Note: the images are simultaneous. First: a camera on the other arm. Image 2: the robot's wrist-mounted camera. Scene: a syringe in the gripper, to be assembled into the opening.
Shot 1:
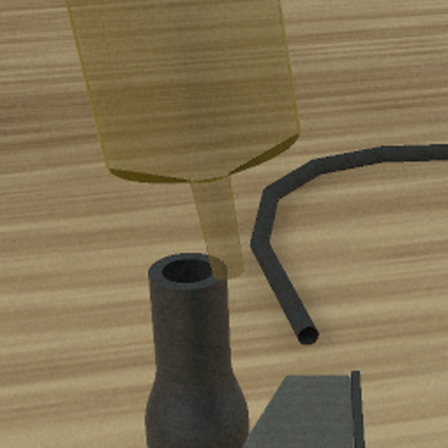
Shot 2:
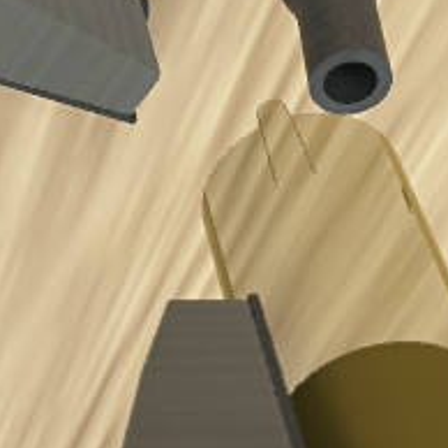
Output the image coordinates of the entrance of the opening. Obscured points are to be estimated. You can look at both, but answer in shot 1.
(187, 270)
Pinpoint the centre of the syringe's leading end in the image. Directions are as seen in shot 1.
(228, 272)
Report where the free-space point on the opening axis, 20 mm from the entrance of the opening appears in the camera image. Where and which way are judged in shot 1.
(175, 77)
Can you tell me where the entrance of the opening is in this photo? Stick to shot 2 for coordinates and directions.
(350, 83)
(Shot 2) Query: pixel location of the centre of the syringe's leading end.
(272, 112)
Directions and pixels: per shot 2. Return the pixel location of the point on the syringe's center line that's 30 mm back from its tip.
(349, 330)
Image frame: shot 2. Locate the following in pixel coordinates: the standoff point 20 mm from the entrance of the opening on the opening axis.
(380, 234)
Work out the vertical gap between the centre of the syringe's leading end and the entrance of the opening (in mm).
3.1 mm
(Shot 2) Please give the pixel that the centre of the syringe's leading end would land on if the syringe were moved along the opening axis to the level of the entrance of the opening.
(269, 90)
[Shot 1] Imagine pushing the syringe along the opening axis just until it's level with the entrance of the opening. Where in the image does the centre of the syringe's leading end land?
(230, 301)
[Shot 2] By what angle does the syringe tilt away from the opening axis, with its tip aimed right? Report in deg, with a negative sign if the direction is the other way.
-7.1
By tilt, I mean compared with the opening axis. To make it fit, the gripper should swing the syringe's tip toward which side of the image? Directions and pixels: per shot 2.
Right
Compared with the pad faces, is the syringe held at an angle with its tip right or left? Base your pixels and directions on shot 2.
left
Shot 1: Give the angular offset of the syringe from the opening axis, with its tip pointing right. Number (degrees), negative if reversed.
7.9
